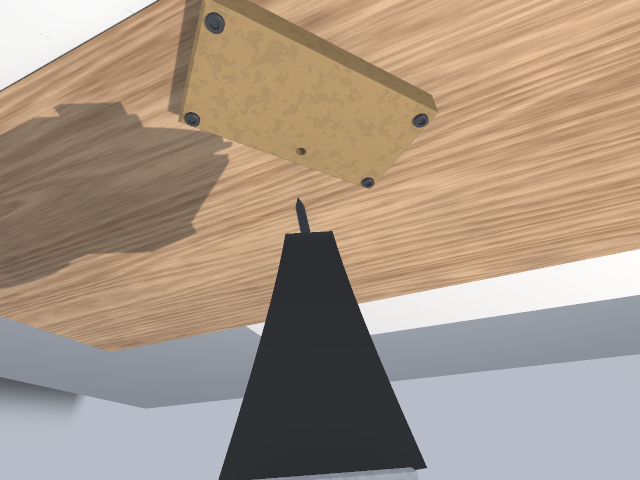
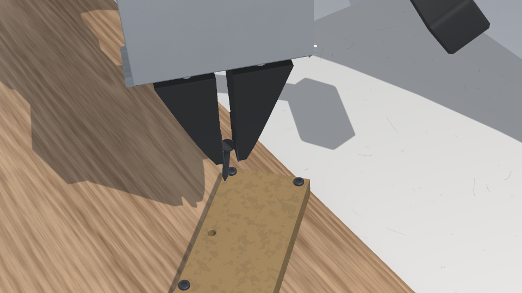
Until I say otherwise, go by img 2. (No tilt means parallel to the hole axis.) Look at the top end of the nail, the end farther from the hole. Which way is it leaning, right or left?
Right

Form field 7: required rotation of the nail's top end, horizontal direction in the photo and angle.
Left, 6°

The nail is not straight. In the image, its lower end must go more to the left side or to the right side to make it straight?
right

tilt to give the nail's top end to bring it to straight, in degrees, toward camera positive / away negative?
-9°

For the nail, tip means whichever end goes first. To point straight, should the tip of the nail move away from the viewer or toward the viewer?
toward

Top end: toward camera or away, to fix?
away

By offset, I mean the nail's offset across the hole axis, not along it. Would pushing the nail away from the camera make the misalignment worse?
Yes

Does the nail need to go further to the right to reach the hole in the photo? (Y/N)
N
